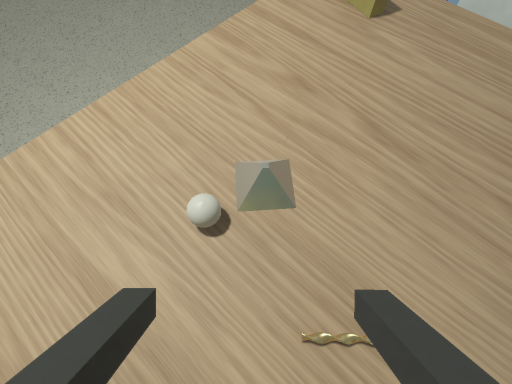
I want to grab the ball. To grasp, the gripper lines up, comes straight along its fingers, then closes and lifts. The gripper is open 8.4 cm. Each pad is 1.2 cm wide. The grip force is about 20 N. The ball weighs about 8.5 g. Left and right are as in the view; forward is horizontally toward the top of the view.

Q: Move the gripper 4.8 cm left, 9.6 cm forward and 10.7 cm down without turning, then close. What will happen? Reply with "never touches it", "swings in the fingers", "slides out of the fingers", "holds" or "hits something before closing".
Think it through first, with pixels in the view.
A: Open fingertips: (155, 204) and (248, 204)
Their height above the table: 1.3 cm
Way in: clear.
The fingers overlap it by 2.0 cm from their tips.
Width at the pads: 2.9 cm
Once gripped, the pads press on it head-on.
Weight: about 8.5 g
Center of mass: (204, 210)
The pads can hold that.
Answer: holds

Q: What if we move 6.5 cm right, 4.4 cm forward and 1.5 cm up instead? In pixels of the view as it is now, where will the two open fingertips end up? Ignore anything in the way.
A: (305, 193) and (490, 195)

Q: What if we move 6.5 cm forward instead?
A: (176, 172) and (334, 173)

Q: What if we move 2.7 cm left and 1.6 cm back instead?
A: (82, 344) and (291, 346)
